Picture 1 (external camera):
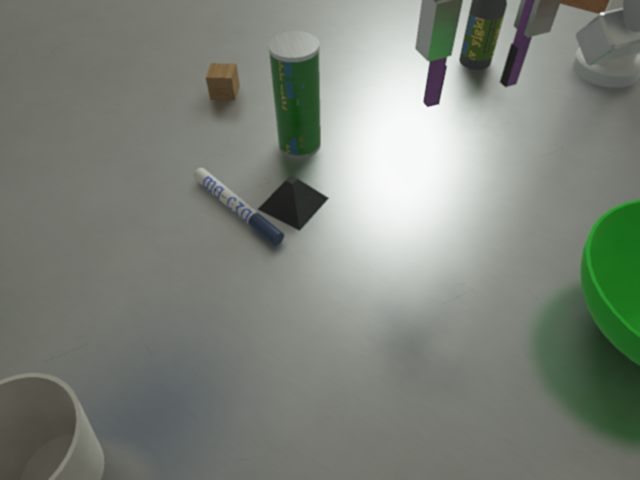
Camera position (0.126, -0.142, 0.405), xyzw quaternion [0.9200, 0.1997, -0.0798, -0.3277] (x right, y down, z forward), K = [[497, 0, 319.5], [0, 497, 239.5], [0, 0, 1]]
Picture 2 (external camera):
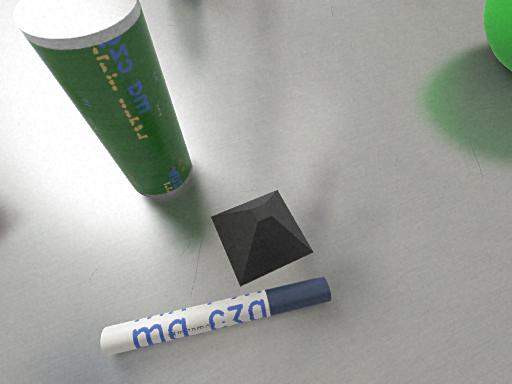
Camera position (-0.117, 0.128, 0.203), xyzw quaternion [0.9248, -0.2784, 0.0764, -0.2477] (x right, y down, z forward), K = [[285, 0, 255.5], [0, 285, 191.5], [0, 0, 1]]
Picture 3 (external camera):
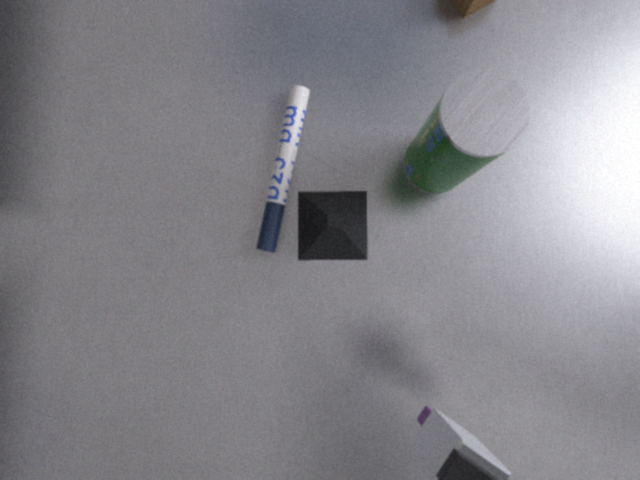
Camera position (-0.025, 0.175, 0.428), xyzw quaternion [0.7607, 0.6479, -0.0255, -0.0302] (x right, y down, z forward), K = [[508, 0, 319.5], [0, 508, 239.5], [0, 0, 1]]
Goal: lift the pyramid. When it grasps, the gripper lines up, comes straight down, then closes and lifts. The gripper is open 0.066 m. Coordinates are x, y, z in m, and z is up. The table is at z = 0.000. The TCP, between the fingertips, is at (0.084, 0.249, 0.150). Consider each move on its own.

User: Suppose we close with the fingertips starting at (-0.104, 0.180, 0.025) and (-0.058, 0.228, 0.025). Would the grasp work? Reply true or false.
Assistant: false

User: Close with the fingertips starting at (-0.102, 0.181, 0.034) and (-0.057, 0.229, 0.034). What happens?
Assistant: The fingers miss it, and close on air.

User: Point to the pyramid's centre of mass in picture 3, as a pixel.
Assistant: (332, 224)
